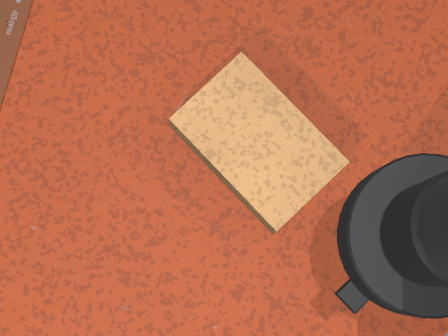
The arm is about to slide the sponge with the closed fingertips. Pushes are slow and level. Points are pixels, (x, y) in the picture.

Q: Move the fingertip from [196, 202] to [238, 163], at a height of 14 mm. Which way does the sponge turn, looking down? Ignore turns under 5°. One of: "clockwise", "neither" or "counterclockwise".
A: neither
